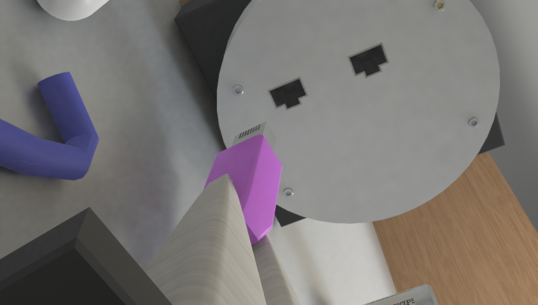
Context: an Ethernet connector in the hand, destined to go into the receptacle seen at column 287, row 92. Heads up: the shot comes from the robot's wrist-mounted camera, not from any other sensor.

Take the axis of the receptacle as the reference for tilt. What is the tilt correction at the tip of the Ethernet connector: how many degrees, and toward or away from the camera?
4° away from the camera

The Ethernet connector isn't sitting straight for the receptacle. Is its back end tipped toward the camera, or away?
Away

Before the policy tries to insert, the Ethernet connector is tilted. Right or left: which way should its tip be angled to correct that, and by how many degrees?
Left, 6 degrees

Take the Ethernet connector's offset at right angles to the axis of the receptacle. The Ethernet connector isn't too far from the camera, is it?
Yes, it is.

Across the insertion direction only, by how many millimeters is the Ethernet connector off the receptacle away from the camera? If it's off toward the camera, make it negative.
+3.8 mm

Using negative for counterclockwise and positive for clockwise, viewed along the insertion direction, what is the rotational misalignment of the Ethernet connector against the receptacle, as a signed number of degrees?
-6°

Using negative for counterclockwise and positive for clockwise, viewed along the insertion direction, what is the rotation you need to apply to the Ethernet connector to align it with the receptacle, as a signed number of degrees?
+6°
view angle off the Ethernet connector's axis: 29°
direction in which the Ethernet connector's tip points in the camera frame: [0.10, -0.50, 0.86]
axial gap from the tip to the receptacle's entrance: 29.2 mm
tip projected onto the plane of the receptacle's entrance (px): [257, 103]
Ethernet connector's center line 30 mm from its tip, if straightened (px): [253, 182]
